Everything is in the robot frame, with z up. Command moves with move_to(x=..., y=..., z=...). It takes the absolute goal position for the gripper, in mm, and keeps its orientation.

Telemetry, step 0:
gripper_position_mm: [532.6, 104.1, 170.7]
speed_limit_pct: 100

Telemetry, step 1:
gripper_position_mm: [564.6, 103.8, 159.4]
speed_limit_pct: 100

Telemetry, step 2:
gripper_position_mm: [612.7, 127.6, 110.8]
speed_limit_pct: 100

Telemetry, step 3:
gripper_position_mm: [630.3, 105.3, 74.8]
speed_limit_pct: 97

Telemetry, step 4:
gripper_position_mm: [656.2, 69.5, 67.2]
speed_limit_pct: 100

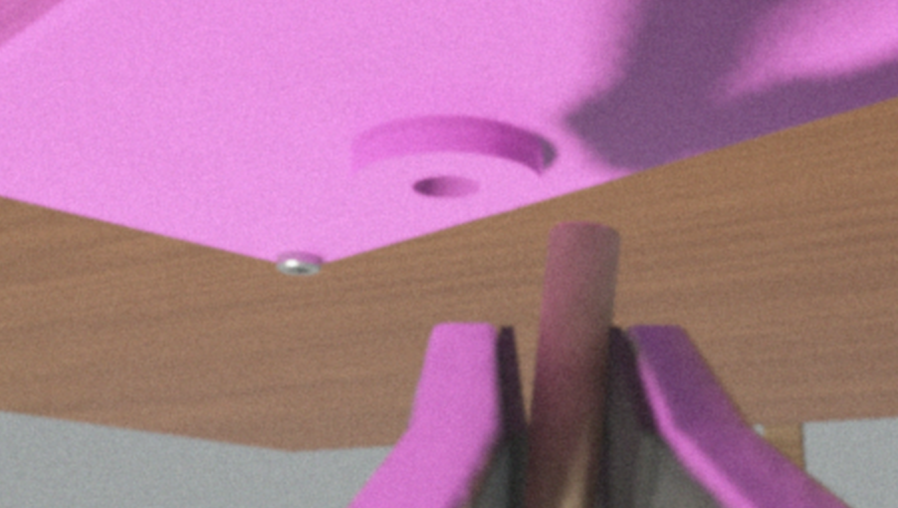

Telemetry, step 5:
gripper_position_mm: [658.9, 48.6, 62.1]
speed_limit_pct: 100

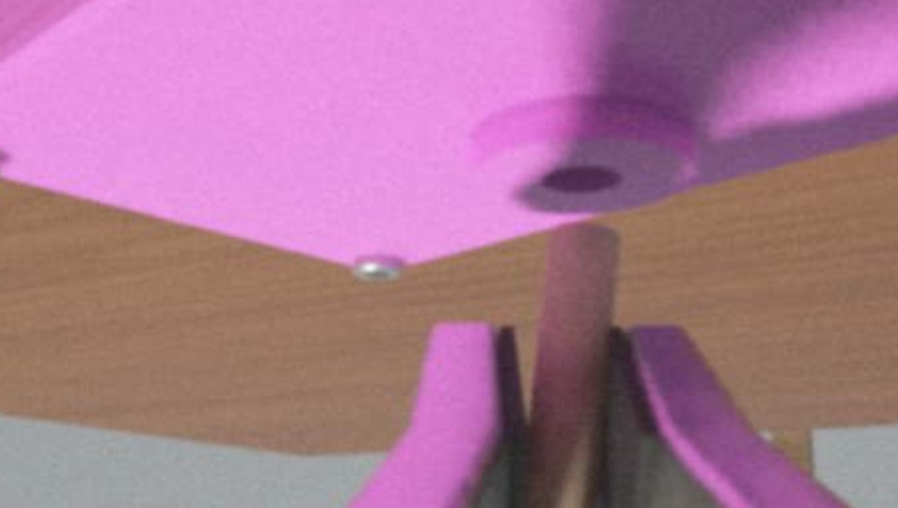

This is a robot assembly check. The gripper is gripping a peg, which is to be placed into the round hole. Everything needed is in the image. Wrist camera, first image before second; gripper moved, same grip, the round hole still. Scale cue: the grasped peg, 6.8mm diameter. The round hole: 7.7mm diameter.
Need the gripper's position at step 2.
[612.7, 127.6, 110.8]

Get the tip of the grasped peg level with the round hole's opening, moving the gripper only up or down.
move_to(x=658.9, y=48.6, z=56.9)
